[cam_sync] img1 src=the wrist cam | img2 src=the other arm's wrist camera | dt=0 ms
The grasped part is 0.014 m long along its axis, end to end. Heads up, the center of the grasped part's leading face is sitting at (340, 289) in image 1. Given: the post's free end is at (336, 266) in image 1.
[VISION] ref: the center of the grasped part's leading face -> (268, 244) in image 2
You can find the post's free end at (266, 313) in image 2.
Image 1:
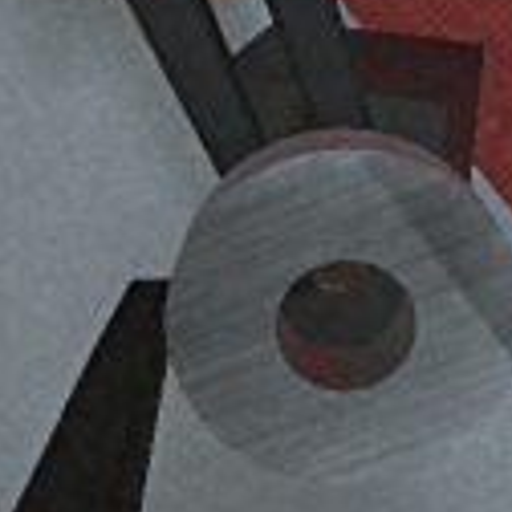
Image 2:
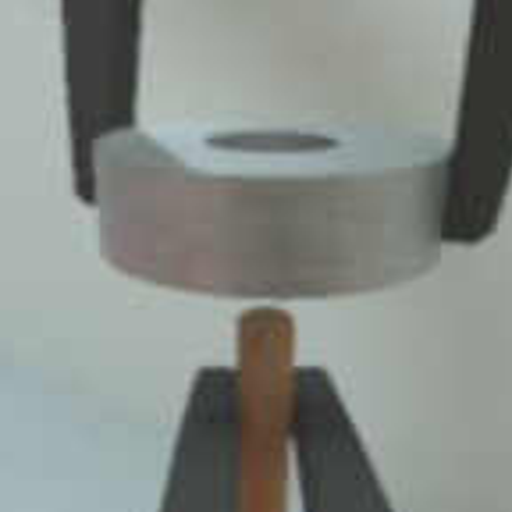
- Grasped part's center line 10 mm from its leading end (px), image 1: (344, 316)
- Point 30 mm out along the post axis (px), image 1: (348, 346)
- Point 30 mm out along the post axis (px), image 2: (272, 92)
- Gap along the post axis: 10.2 mm
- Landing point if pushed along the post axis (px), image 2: (266, 313)
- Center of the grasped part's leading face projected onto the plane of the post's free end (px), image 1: (336, 266)
